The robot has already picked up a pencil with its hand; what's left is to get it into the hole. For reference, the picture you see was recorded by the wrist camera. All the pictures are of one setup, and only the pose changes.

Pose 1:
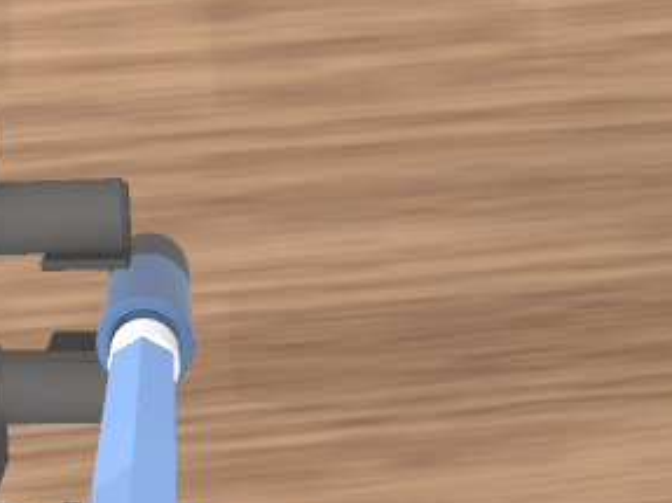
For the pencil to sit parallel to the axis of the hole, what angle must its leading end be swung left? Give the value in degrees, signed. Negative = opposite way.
0
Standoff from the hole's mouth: 2 mm

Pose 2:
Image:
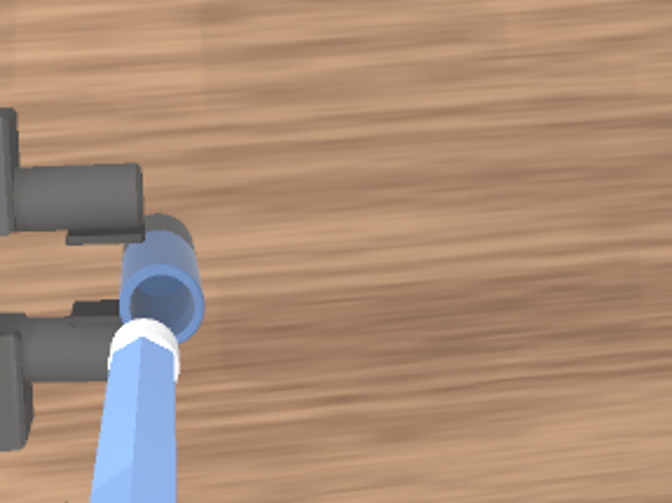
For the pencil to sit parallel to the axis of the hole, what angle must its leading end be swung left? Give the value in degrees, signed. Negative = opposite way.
1
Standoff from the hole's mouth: 30 mm

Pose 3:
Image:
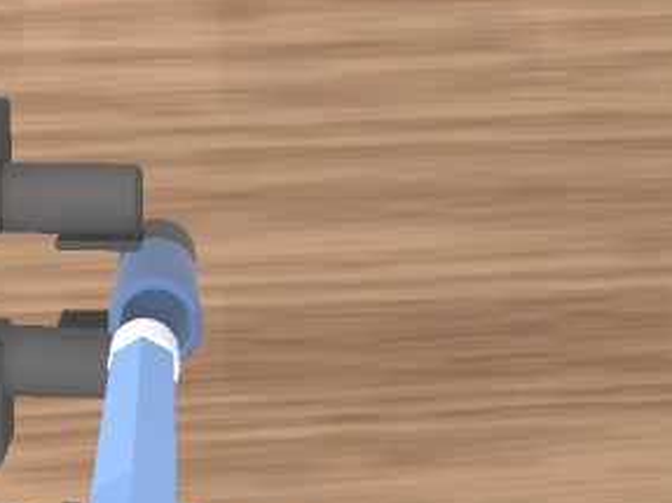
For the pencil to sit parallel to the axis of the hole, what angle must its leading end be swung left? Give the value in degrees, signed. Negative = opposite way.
0
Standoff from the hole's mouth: 10 mm
